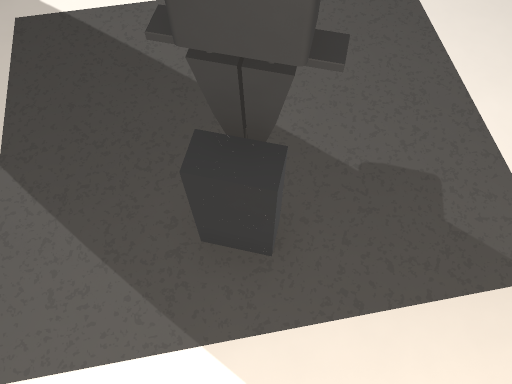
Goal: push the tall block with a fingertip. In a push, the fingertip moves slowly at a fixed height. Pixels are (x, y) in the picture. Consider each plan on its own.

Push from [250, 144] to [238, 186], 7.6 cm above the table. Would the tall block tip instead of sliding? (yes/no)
yes

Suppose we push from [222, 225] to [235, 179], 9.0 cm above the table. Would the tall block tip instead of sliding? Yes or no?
Yes
